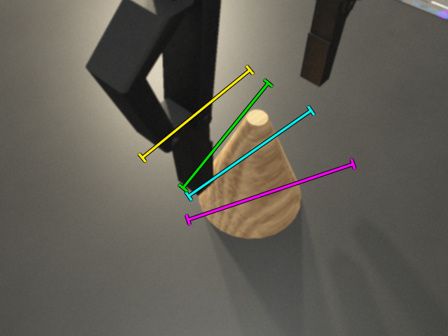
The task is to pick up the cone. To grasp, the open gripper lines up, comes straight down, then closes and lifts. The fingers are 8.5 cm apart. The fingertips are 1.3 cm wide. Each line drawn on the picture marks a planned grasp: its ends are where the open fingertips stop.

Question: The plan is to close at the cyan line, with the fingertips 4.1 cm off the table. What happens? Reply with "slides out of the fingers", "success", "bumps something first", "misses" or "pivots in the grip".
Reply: success
